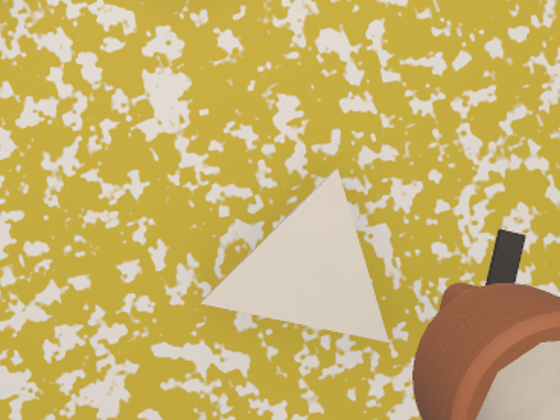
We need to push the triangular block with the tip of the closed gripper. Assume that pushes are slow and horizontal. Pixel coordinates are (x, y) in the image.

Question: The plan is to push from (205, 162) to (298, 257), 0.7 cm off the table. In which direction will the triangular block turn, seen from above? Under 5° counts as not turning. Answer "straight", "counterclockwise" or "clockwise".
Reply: straight
